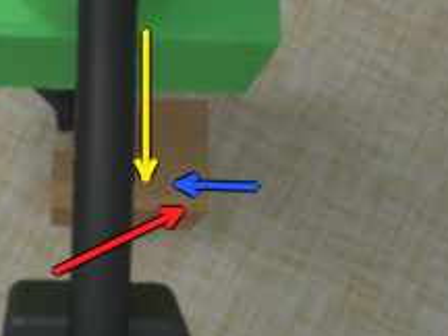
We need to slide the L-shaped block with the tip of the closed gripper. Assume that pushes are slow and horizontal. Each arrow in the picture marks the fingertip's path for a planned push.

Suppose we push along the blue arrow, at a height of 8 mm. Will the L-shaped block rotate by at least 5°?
No.
